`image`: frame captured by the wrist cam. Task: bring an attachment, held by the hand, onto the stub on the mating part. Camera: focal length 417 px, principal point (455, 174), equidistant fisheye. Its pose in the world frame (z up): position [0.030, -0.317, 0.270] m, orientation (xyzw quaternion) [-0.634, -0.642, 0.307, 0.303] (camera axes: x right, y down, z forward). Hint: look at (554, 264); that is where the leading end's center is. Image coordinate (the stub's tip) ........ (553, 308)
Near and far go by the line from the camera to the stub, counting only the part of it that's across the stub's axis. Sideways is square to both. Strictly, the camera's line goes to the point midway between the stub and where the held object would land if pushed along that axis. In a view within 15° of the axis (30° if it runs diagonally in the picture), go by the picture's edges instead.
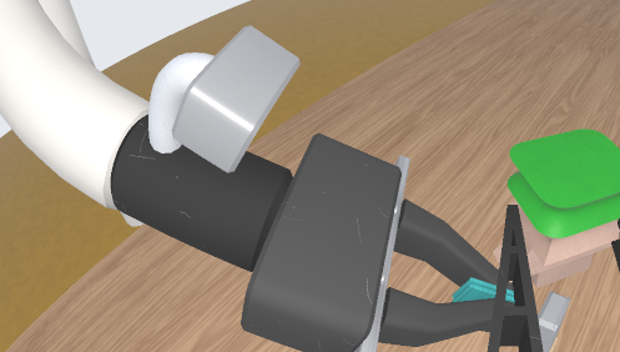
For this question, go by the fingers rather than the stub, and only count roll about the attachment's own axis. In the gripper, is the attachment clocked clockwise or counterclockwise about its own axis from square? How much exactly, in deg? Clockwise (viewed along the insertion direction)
Counterclockwise, 19°

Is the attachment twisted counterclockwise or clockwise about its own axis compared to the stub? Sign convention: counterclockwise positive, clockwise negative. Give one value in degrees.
-41

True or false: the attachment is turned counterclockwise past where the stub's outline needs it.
False

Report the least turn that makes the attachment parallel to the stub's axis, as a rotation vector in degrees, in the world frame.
[-1, -1, 0]

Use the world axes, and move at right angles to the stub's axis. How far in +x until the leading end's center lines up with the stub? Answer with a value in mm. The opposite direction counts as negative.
2

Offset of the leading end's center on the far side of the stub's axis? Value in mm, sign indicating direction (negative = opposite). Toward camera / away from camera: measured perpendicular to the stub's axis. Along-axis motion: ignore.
0

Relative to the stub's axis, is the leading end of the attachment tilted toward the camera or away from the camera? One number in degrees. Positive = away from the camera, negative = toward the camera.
1

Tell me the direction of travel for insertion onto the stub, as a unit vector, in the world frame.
[0.00, 0.00, -1.00]

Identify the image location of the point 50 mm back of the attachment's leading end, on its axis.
(576, 163)

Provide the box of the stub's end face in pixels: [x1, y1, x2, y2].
[535, 289, 570, 328]

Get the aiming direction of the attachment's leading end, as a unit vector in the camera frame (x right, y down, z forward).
[0.02, 0.77, 0.64]

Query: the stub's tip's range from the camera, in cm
18.9 cm

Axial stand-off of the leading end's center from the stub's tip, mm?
29 mm

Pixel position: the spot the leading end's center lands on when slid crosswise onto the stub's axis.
(566, 268)

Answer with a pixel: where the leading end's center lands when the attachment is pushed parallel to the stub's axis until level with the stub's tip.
(543, 304)
